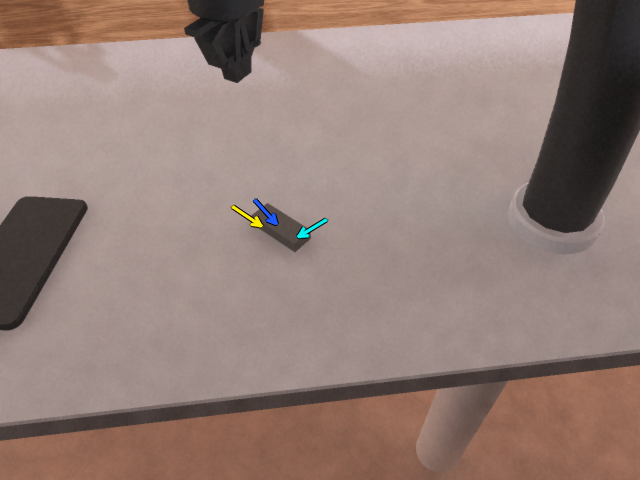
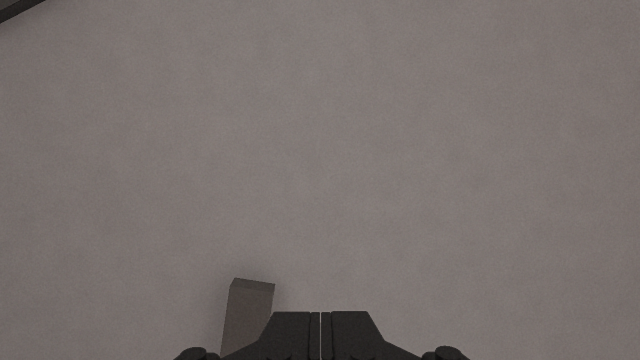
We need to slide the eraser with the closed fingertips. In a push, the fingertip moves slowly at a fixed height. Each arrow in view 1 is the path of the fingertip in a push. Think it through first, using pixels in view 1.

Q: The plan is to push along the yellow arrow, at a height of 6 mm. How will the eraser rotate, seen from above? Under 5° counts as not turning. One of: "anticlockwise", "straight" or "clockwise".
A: Center of mass: [280, 227]
Path: [233, 207] to [260, 225]
Looking along the push, its line passes 11 mm right of the center of mass.
Pushing on the right turns it counterclockwise.
Answer: anticlockwise
